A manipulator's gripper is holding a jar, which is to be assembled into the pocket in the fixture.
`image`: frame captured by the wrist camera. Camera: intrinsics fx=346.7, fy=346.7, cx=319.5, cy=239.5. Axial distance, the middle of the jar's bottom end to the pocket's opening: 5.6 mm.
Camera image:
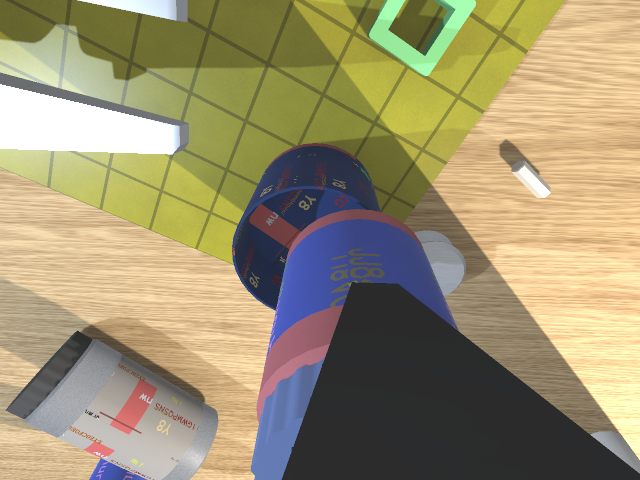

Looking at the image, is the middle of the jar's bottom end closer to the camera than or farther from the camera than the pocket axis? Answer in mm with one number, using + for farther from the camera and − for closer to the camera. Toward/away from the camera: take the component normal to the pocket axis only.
1.0
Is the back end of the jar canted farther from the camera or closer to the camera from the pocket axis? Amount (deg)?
0.0°
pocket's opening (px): [310, 260]
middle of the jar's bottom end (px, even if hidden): [354, 269]
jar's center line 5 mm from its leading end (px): [355, 276]
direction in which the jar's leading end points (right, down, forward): [0.03, -0.51, 0.86]
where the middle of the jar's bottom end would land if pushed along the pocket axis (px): [354, 262]
